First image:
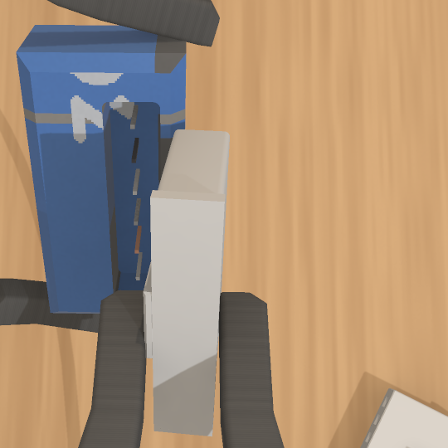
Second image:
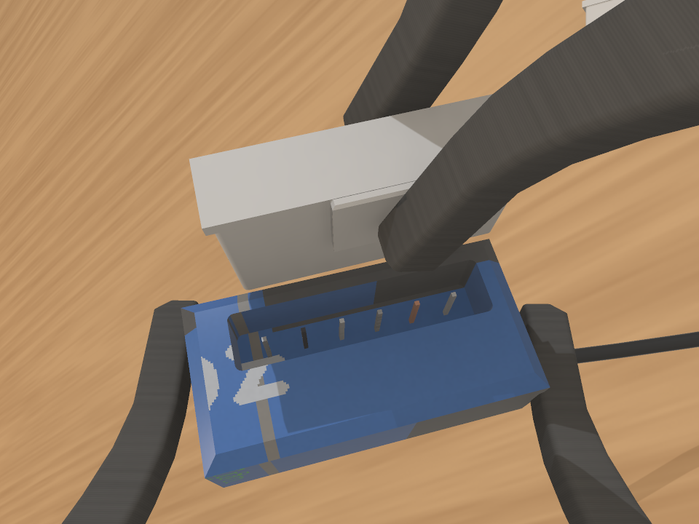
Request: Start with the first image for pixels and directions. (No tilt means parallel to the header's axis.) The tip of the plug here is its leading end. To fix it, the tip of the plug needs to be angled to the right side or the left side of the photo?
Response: It needs to be angled to the left side.
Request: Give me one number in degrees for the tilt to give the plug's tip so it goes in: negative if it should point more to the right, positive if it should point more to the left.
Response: +5°
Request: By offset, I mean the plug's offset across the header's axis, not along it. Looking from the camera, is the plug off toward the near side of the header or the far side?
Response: Far side
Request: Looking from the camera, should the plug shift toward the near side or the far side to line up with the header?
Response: Near side
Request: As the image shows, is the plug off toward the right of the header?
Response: Yes
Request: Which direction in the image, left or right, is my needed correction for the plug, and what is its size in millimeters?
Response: Left, 11.0 mm
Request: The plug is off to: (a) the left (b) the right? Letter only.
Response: b
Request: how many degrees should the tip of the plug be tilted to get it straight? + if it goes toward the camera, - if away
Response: +2°
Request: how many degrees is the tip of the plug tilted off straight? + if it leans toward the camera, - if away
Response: -2°
